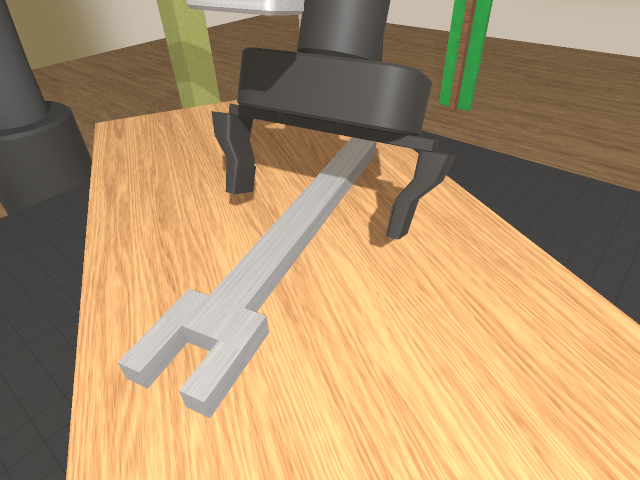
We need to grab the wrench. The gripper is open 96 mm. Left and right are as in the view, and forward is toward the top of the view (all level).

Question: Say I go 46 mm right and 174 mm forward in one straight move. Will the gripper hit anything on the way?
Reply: No.
